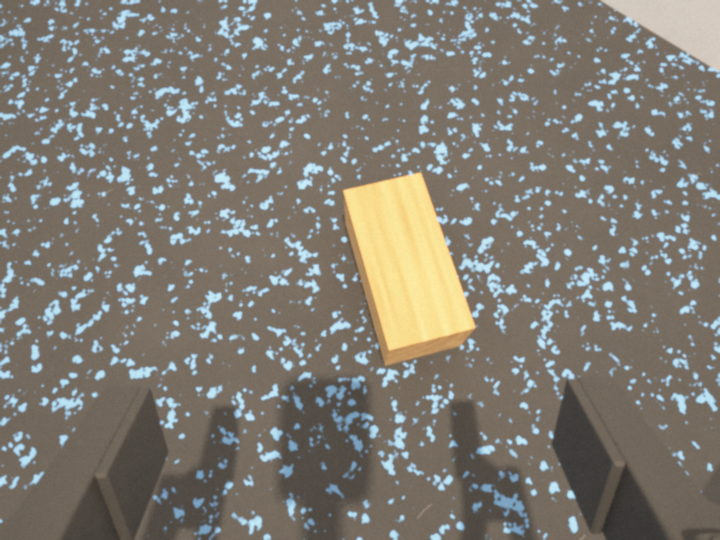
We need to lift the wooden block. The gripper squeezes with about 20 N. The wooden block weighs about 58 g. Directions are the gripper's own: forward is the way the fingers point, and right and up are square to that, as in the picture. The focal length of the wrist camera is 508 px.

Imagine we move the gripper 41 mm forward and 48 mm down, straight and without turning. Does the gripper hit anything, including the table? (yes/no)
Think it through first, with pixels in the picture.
Path of the gripper's tip: (359, 415) to (360, 432)
Height above the table: 120 mm to 57 mm
Nothing is in the way.
Answer: no

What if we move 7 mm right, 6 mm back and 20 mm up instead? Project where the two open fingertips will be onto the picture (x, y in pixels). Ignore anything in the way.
(164, 367) and (618, 358)

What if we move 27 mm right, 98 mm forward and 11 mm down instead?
(313, 258) and (533, 254)
